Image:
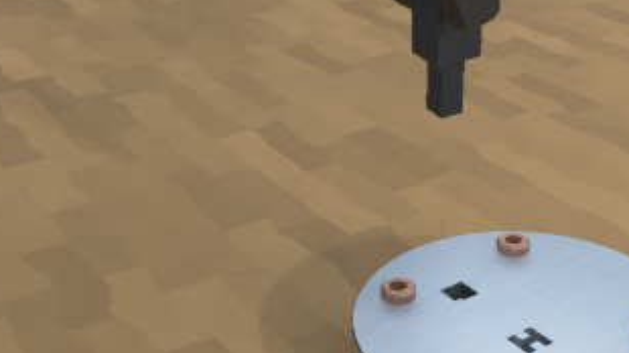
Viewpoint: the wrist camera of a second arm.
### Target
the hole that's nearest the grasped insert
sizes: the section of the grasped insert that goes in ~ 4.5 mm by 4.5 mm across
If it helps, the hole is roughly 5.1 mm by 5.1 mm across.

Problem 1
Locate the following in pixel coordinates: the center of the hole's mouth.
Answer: (459, 292)
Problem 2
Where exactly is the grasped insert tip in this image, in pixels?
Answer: (444, 110)
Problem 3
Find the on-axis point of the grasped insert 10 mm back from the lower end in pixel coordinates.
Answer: (445, 58)
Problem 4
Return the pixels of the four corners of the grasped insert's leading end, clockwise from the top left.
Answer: (426, 108), (447, 102), (462, 112), (441, 119)
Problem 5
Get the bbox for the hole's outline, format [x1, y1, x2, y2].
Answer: [440, 282, 478, 302]
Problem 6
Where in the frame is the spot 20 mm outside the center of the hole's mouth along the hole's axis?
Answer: (460, 198)
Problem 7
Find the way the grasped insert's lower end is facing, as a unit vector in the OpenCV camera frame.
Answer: [0.00, 0.88, 0.47]
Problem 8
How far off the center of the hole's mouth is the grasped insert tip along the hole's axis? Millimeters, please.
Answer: 39.0 mm
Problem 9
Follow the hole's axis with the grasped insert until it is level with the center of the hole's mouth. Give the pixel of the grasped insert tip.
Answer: (444, 303)
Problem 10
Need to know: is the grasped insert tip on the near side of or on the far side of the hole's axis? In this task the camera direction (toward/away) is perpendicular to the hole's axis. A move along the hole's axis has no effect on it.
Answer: Near side
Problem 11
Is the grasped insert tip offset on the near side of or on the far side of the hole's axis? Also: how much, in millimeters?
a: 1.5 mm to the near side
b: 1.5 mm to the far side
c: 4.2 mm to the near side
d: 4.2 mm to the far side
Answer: c
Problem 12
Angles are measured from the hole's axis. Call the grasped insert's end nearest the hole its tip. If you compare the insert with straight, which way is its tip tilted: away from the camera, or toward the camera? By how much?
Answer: Away from the camera, 6 degrees
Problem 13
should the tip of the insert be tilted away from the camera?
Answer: no
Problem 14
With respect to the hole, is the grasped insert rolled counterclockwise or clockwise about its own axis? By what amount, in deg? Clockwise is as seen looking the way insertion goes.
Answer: Unclear from this view: somewhere between 29° clockwise and 8° counterclockwise. I'd look again from closer, or from another side.
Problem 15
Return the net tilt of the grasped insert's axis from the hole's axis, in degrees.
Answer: 6°
